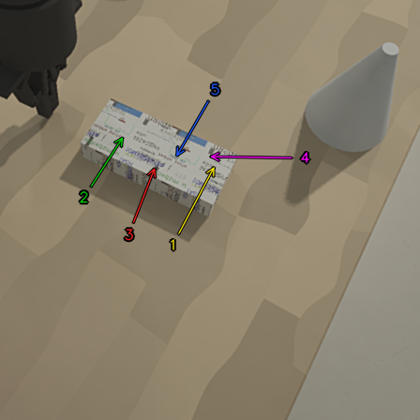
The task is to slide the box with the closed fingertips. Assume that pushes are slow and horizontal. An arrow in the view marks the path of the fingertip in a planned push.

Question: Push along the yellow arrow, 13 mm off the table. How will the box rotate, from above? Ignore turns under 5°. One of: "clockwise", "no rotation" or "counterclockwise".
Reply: counterclockwise
